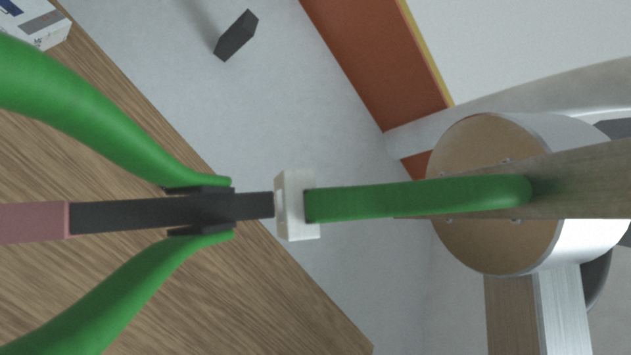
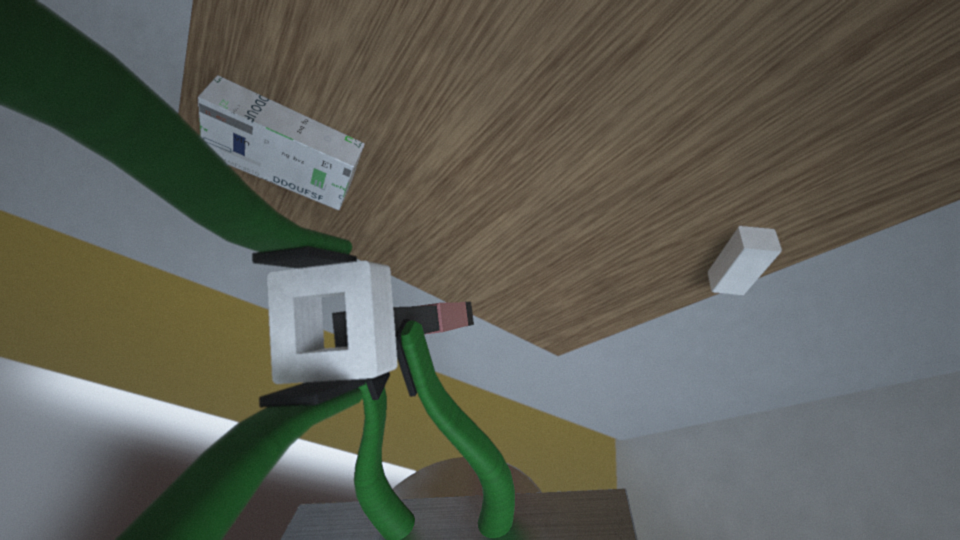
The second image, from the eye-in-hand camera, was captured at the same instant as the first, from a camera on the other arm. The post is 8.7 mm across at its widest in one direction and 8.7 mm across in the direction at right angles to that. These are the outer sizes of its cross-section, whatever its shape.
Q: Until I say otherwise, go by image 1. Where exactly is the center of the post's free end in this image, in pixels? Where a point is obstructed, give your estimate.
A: [272, 204]

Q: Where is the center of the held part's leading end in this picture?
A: [279, 206]

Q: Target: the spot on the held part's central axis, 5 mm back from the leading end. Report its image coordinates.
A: [294, 205]

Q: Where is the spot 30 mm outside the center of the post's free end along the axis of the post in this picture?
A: [355, 198]

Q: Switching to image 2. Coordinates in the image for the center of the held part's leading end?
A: [346, 320]

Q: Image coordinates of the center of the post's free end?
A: [349, 329]

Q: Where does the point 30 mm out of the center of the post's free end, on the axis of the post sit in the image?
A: [257, 342]

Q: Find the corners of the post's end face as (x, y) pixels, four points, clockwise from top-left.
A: [332, 315], [363, 311], [366, 344], [336, 348]

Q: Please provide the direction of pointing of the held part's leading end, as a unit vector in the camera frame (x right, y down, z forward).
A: [0.20, 0.07, 0.98]

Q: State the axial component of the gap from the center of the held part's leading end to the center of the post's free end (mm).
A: 2.6 mm

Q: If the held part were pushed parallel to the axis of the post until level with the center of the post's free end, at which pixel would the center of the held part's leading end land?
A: [351, 320]

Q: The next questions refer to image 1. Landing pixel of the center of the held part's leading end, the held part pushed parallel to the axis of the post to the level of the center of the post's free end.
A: [272, 206]

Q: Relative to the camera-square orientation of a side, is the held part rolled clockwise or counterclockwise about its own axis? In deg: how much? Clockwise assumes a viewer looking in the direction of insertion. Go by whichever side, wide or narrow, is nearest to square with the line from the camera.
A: clockwise, 2°

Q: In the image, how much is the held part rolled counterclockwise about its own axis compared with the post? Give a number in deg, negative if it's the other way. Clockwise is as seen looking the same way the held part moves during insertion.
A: -2

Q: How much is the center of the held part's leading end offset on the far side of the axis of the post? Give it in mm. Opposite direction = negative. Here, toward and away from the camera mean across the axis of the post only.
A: +2.1

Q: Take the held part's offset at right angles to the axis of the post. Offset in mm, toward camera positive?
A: -2.1 mm

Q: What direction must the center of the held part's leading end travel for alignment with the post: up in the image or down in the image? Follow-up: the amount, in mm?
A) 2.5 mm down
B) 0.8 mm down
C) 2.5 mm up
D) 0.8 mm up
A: D

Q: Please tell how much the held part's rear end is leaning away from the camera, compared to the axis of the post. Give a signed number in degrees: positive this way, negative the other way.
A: 0
